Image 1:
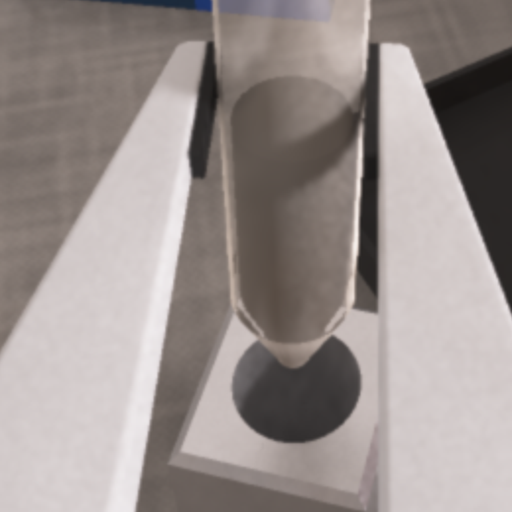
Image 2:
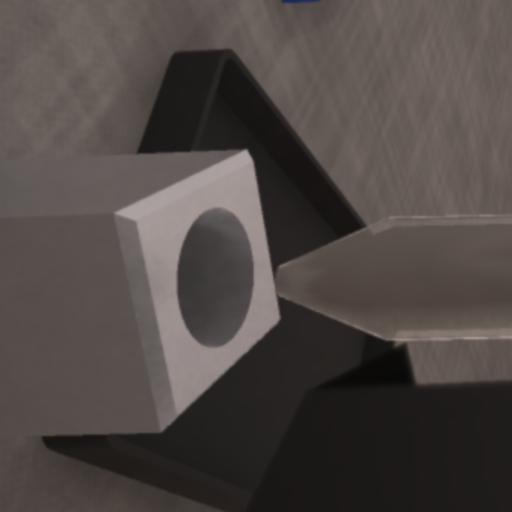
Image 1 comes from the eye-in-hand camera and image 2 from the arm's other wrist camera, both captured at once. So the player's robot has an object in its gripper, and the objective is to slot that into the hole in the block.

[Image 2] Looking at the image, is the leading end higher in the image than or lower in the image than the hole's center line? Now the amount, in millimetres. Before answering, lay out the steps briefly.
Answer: Leading end at (281, 280), hole at (218, 276)
Gap along the axis ≈ 12.4 mm
Pushed straight in, it lands at (213, 283)
Its miss has a component of 6.0 px toward the bottom of the picture
Scale that way ≈ 5.64 px/mm
Offset = 6.0 / 5.64 = 1.1 mm
Answer: Lower, 1.1 mm

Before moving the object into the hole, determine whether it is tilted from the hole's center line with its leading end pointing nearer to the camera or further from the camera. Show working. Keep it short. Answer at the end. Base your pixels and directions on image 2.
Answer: If it were straight, the object would be seen about 64° from end-on
It's seen about 66° from end-on
Its back end leans 66 - 64 = 2° further from the camera, so its leading end points nearer to the camera
Answer: Nearer

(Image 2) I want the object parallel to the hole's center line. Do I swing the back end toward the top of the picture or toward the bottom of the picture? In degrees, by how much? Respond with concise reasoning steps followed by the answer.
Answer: Leading end at (281, 280)
30 mm back along its center line: (450, 277)
If it were straight, that would be at (448, 274)
The difference has a component of 2.3 px toward the bottom of the picture
At about 5.72 px/mm, that's 2.3 / 5.72 = 0.4 mm
Its back end leans asin(0.4 / 30) = 1° that way, so its leading end points toward the top of the picture
Answer: Up, 1 degree

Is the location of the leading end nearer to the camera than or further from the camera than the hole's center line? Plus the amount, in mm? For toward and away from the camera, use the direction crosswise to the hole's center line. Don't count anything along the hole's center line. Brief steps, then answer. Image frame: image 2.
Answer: Image 2: leading end at (281, 280), hole at (218, 276)
Image 1: leading end at (293, 355), hole at (296, 382)
Let g be the gap along the axis, d the offset away from image 2's camera, and s the offset downward in image 2
s ≈ 1.1 mm
In image 2 it looks 10.0 mm out along the axis: 0.87 g + 0.49 d = 10.0
In image 1 it looks -0.3 mm across the axis (right is positive): 0.65 d + 0.76 s = -0.3
Solving: g = 12.5 mm, d = -1.7 mm
Answer: Nearer, 1.7 mm

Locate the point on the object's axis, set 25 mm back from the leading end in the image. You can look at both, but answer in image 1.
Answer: (292, 270)

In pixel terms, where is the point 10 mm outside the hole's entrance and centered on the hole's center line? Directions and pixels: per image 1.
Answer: (294, 353)

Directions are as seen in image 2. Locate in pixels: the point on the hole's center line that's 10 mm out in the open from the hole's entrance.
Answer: (272, 275)

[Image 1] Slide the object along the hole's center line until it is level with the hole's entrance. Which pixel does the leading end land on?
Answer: (295, 391)

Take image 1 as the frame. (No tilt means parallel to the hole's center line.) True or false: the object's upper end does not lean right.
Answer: false

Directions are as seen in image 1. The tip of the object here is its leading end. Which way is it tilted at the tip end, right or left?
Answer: left

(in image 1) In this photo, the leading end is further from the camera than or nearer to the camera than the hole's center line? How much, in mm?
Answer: Nearer, 2.0 mm
